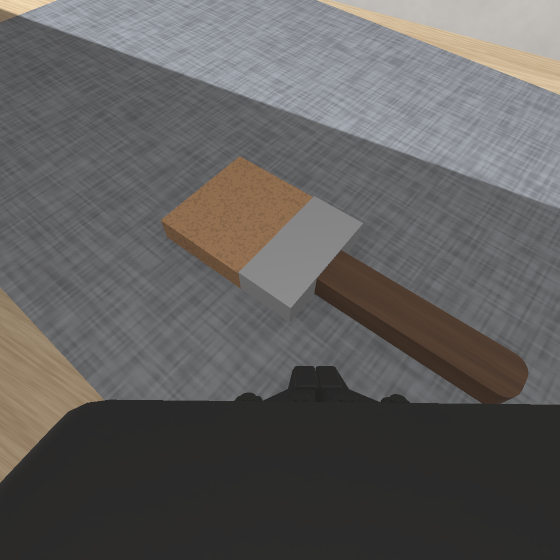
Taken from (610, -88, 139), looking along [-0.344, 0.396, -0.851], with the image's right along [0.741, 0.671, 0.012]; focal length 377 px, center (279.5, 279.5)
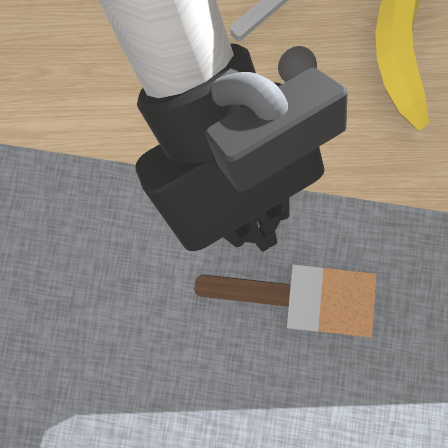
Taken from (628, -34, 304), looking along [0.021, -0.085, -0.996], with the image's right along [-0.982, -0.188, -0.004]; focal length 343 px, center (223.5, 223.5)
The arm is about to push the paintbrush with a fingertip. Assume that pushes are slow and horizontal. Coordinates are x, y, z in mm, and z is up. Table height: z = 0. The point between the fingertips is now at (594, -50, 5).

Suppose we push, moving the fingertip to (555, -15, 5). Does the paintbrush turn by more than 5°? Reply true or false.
true

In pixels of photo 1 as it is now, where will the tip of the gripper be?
(294, 262)

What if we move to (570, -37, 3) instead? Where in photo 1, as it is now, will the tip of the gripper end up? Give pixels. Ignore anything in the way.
(288, 320)
